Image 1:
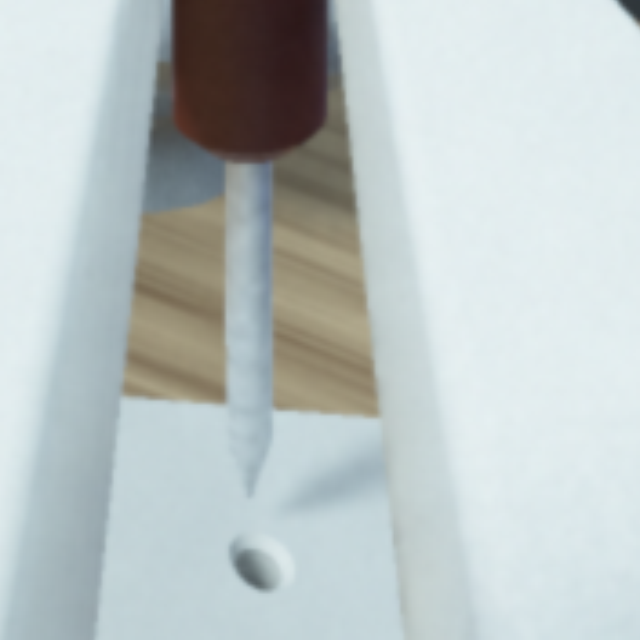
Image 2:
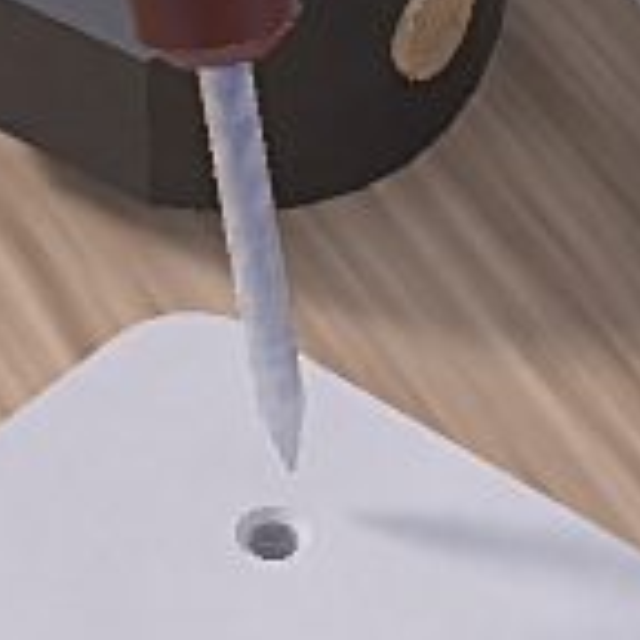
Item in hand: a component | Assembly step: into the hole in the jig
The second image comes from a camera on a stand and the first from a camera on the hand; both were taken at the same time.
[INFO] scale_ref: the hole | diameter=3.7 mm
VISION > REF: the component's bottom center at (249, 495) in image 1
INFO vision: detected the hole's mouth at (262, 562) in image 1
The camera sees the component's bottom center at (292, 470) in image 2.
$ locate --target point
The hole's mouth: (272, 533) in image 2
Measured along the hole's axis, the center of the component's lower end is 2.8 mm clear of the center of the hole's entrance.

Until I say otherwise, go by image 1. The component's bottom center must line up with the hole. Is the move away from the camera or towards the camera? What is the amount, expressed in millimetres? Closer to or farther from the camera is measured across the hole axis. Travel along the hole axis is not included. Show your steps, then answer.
Image 1: bottom at (249, 495), hole at (262, 562)
Image 2: bottom at (292, 470), hole at (272, 533)
Let g be the gap along the axis, d the offset away from image 1's camera, and s the offset to the right in image 1
s ≈ -2.9 mm
In image 1 it looks 3.5 mm out along the axis: 0.74 g + 0.68 d + 0.01 s = 3.5
In image 2 it looks 1.3 mm across the axis (right is positive): 0.97 d + 0.26 s = 1.3
Solving: g = 2.8 mm, d = 2.1 mm
Answer: towards, 2.1 mm
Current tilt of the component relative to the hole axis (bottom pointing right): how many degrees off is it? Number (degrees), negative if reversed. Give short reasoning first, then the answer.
Bottom at (249, 495)
30 mm back along its center line: (249, 141)
If it were straight, that would be at (397, 175)
The difference has a component of 147.3 px left
At about 14.5 px/mm, that's 147.3 / 14.5 = 10.2 mm
Its top leans asin(10.2 / 30) = 20° that way, so its bottom points right
Answer: 20
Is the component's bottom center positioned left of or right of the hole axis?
left
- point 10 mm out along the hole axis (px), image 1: (310, 460)
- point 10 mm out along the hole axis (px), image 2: (273, 427)
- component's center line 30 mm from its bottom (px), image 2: (222, 55)
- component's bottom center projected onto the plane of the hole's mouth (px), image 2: (291, 499)
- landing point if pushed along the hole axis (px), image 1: (236, 523)
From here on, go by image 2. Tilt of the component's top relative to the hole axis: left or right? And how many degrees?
left, 9°
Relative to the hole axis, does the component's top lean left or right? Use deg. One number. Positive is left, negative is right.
9
